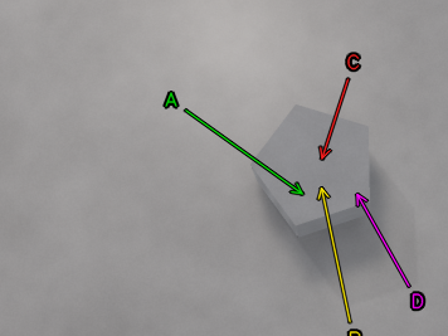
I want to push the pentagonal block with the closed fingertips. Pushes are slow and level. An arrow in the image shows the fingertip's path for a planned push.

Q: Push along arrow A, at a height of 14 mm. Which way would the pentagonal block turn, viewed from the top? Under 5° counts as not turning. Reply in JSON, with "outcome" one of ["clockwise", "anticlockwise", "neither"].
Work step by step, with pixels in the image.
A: The push goes from (185, 110) to (302, 193).
In the image, it goes mostly right.
The center of mass is at (316, 172).
The push's line passes below the center of mass.
Pushing right, below the center of mass, turns it counterclockwise.
Answer: {"outcome": "anticlockwise"}
